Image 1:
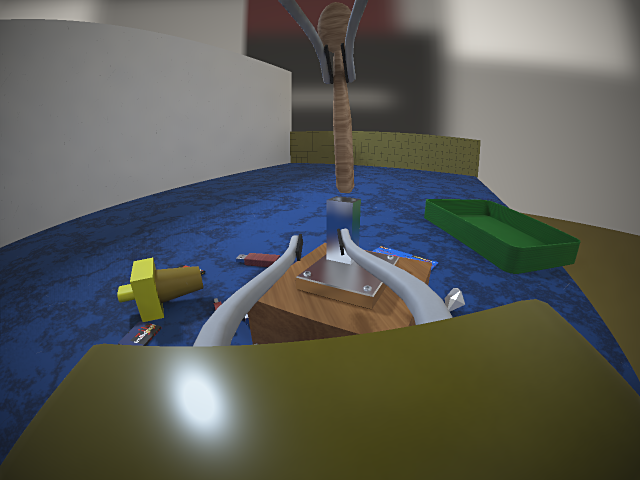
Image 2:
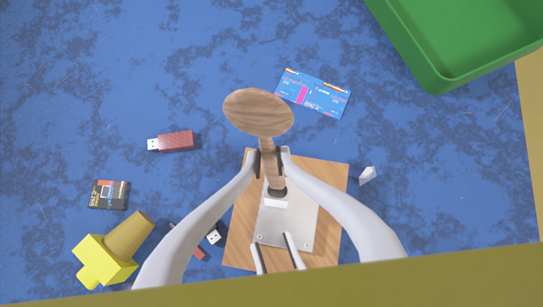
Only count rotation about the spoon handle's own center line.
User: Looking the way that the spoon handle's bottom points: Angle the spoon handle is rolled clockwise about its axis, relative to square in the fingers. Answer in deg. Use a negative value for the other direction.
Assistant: 12.7
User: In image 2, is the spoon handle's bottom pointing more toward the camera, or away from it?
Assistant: Away
